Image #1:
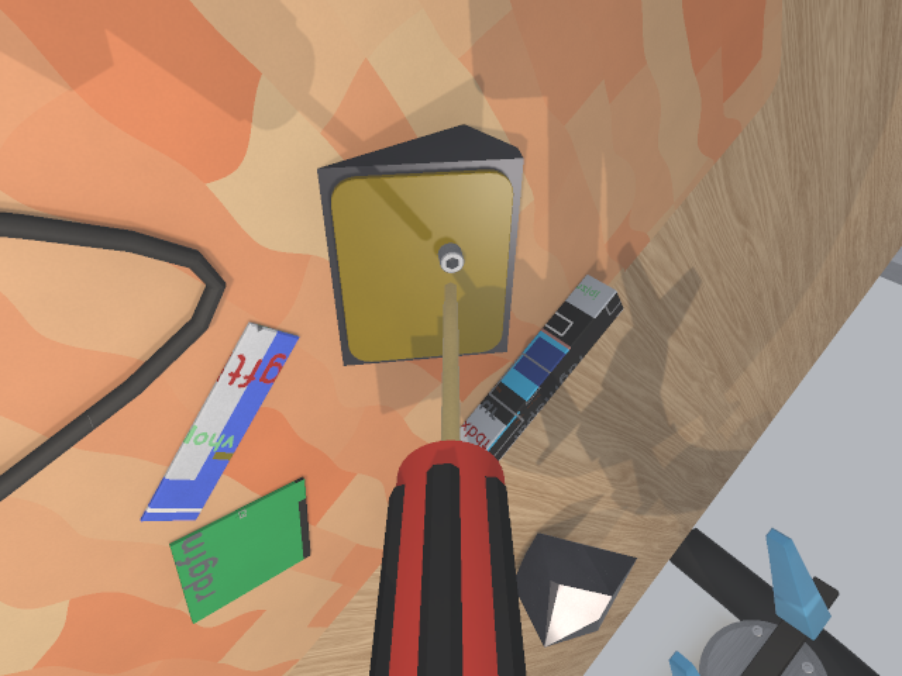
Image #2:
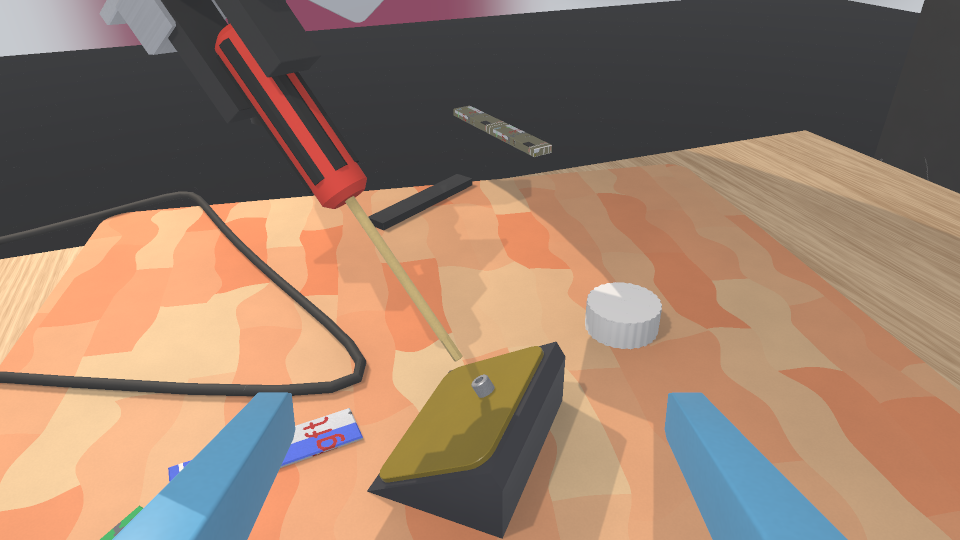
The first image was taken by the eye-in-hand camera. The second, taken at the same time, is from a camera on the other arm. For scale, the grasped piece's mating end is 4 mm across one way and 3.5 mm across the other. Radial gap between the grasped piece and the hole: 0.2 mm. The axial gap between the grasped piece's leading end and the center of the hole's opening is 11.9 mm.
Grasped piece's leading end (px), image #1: (450, 287)
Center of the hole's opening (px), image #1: (452, 263)
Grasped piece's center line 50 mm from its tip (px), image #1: (450, 390)
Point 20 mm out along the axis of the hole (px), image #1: (462, 301)
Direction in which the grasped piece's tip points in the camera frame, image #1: [0.00, -0.53, 0.85]
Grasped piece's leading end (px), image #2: (458, 359)
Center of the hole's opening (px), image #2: (479, 380)
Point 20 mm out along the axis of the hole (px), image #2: (453, 340)
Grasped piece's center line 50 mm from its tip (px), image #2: (386, 253)
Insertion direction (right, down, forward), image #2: [0.50, 0.82, 0.26]
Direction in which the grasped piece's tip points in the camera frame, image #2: [0.55, 0.83, 0.08]
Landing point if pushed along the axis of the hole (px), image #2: (474, 382)
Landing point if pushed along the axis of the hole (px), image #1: (445, 266)
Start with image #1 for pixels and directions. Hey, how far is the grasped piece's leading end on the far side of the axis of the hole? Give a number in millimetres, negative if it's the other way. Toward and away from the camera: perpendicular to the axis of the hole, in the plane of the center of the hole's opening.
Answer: 0.3
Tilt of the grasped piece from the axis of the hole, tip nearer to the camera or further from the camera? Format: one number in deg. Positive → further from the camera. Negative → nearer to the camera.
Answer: 9
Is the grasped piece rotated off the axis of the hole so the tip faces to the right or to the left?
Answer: Right
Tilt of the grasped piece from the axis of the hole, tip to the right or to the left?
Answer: Right
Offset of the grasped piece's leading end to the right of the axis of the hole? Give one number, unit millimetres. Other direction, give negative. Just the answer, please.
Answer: -2.3
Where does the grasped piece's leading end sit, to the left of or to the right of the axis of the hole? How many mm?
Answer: Left, 2.3 mm
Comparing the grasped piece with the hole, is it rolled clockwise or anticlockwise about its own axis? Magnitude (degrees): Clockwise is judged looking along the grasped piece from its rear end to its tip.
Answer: Can't tell exactly from this view: probably between 23° clockwise and 7° anticlockwise. A closer look or another angle would help.
